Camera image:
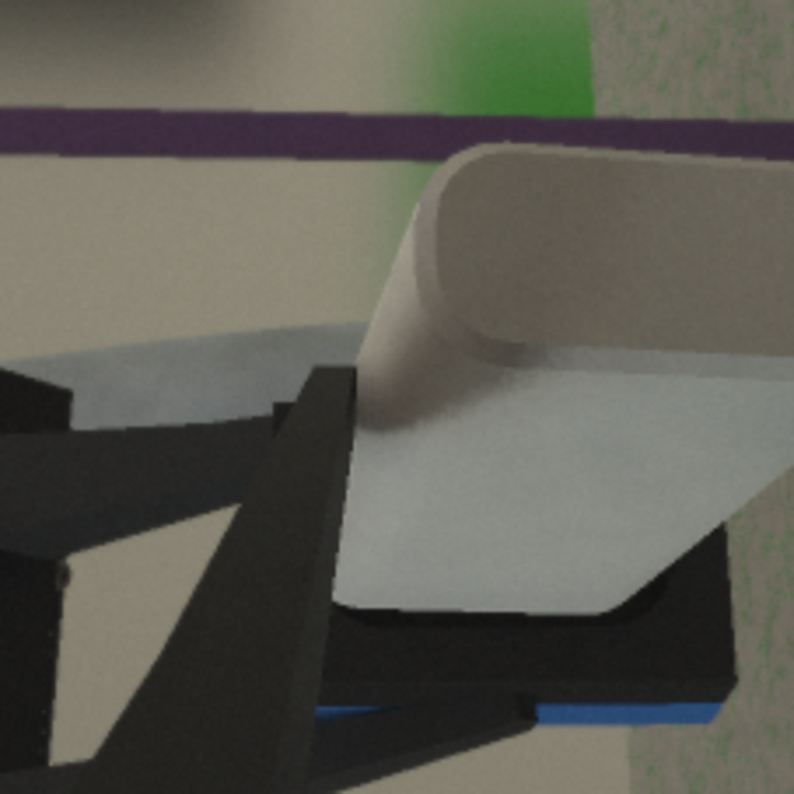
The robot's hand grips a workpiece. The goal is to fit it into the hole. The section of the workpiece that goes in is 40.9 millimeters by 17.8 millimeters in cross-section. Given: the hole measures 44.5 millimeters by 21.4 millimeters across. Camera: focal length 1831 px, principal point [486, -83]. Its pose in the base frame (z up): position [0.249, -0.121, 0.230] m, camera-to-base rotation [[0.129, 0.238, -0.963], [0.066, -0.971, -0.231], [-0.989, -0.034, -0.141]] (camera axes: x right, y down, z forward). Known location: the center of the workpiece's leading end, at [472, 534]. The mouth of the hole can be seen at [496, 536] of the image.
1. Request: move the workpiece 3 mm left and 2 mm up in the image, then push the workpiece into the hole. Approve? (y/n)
No. That move goes the wrong way. Tilt the workpiece's rear end 11 degrees left, pivoting on its tip. Move the workpiece 3 mm right and 2 mm up in the image. Then guide it straight in.
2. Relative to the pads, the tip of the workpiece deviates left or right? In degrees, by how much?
11 degrees left
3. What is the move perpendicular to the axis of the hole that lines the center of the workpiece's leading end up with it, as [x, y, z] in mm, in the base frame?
[-1.2, 1.8, -2.8]
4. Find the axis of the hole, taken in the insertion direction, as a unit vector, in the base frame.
[-0.70, -0.70, -0.15]
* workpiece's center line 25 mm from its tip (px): [512, 482]
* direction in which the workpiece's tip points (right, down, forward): [-0.18, 0.51, 0.84]
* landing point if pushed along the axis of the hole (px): [473, 555]
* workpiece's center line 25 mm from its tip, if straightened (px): [469, 479]
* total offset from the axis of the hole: 4 mm
